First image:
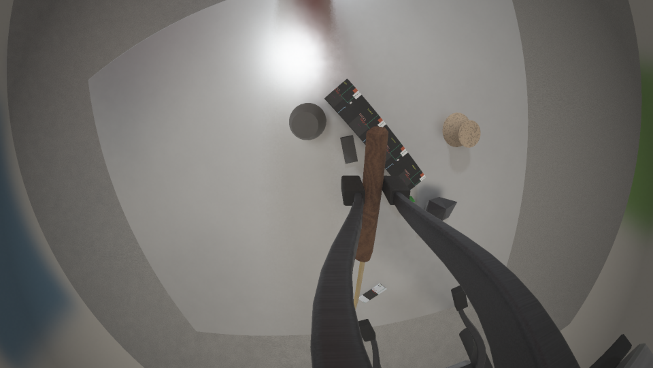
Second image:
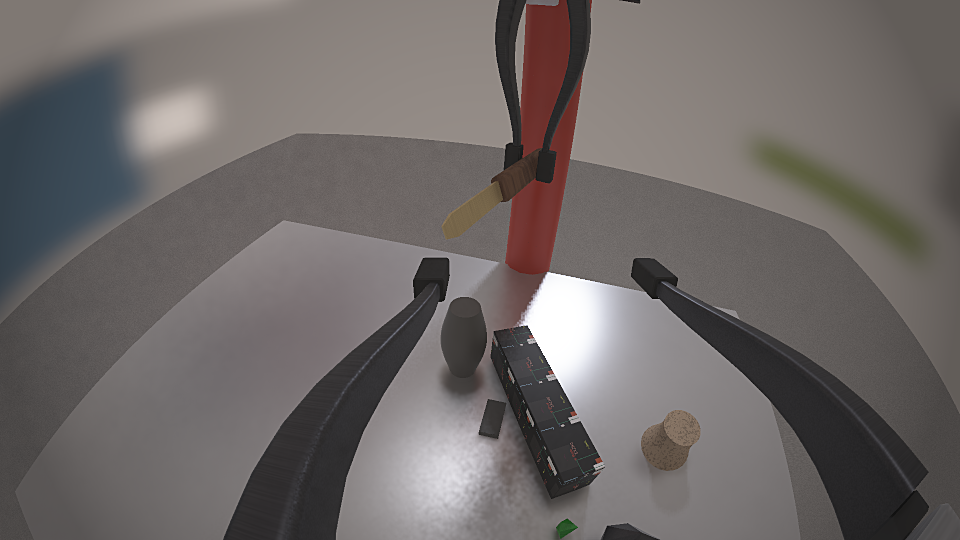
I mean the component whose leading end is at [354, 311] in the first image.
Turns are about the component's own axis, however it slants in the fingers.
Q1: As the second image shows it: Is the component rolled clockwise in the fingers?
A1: No
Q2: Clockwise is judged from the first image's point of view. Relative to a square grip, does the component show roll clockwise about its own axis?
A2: Yes
